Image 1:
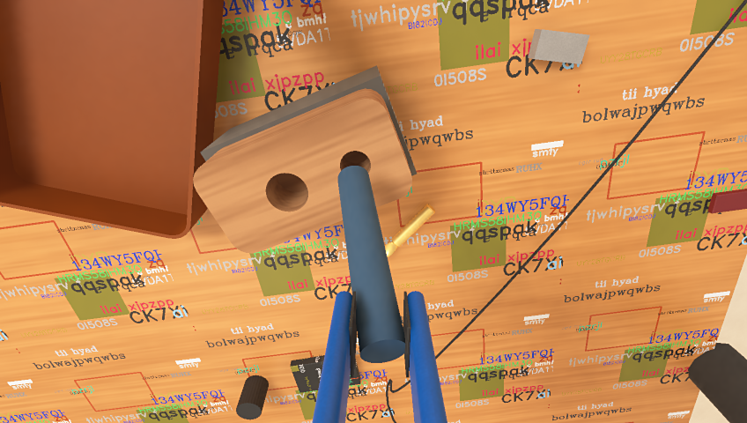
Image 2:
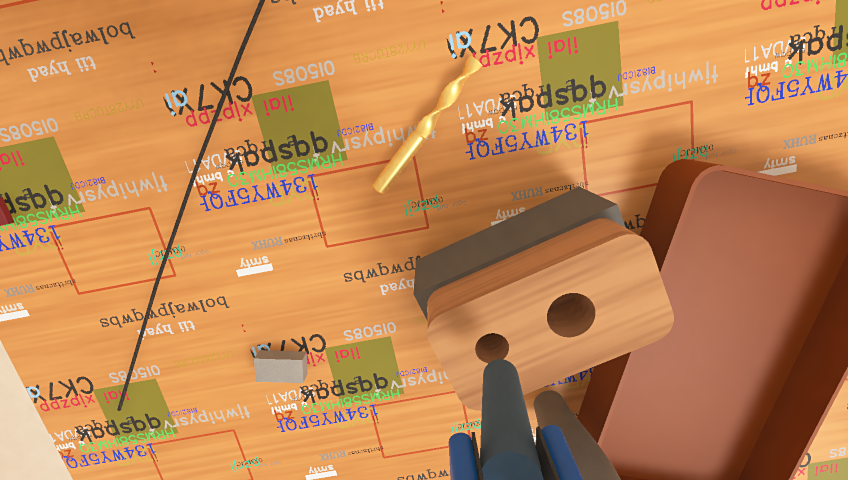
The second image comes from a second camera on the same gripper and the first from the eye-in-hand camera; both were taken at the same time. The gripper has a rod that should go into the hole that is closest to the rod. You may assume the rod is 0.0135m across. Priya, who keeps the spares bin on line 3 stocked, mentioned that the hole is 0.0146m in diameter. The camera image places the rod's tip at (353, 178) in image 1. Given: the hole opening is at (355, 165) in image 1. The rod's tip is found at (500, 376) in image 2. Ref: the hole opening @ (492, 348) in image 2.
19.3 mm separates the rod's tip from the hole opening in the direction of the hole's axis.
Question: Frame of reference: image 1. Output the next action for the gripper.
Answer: Tilt the rod's tail end 9° to the left and 17° nearer to the camera, pivoting on its tip. Shift the rod 0.5 mm to the right and 1.0 mm further from the camera. Then slide it straight in.
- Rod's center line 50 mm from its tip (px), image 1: (369, 271)
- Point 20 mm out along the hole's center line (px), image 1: (354, 181)
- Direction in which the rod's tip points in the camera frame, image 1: [-0.16, -0.69, 0.71]
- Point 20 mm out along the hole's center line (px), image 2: (499, 375)
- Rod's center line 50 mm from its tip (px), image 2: (505, 429)
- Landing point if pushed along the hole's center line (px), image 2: (493, 350)
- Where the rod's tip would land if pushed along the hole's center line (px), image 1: (354, 163)
